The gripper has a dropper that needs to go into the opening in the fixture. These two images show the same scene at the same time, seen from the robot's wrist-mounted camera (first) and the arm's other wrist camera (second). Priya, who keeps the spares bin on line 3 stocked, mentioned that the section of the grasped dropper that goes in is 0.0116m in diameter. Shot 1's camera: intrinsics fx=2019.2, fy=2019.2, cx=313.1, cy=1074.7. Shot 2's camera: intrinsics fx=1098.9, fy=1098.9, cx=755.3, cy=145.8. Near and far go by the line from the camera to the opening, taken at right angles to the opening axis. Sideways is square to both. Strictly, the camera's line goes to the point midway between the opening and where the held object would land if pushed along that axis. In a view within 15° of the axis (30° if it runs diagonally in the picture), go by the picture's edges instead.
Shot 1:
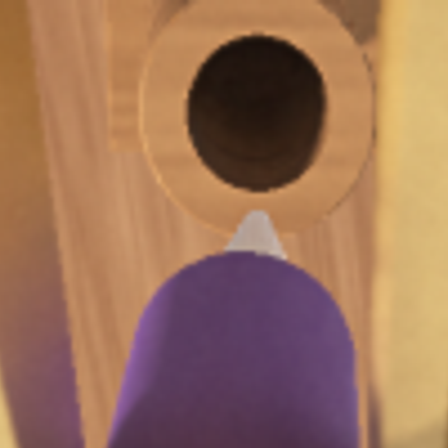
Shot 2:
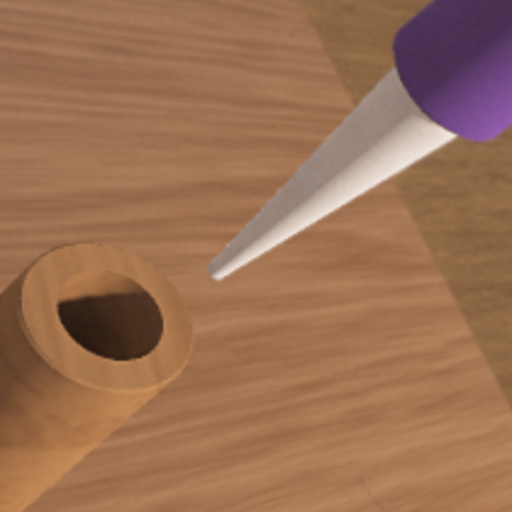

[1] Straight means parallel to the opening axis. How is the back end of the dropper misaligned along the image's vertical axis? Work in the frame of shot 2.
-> Tilted down
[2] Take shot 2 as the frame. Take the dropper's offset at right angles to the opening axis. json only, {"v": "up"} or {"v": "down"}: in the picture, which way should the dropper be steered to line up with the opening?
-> {"v": "up"}
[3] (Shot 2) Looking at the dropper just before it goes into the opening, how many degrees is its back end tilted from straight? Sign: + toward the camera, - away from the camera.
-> +2°
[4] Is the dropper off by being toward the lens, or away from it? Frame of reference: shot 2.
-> Away from the lens, 5.1 mm.
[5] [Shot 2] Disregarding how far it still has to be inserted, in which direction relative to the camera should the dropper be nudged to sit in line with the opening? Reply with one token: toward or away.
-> toward
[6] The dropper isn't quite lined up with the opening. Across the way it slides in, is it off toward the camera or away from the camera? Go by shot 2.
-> away
